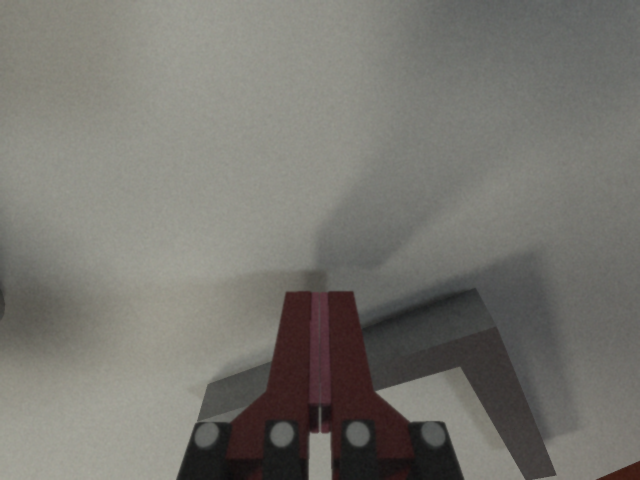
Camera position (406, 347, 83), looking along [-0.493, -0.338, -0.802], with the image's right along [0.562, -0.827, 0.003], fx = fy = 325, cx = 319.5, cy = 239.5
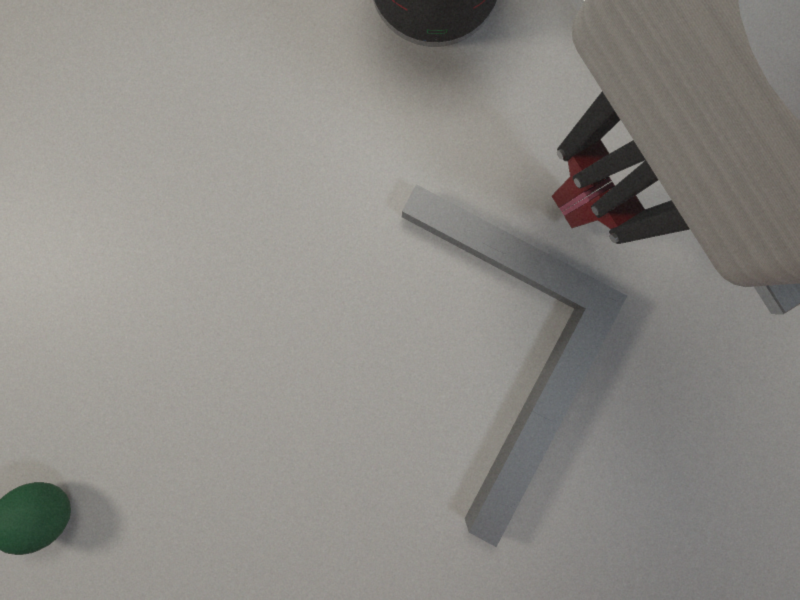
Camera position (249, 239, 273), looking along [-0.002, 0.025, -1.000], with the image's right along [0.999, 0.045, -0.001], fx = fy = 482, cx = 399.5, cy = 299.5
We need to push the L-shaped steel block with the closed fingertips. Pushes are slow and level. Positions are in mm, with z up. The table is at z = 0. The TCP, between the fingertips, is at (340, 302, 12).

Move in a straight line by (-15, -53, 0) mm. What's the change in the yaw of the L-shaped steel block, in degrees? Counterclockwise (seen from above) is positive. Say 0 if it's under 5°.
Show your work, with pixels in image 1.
The push goes from (319, 307) to (409, 378).
In image 1, it goes mostly right.
The center of mass is at (430, 394). Projected to the push's height, it's at (432, 401).
The push's line passes through the center of mass.
Pushing right, through the center of mass, slides it with almost no turn.
Answer: 0
